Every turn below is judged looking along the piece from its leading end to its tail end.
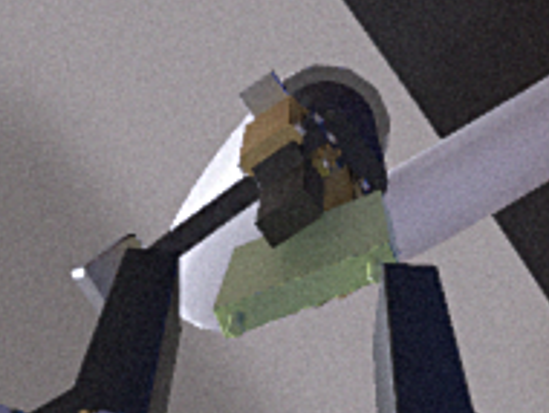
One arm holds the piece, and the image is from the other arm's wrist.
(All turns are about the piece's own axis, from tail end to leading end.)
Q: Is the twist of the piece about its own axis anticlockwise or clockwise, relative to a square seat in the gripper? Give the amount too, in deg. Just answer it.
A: Clockwise, 13°
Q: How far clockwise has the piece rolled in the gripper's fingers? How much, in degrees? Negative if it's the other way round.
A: 13
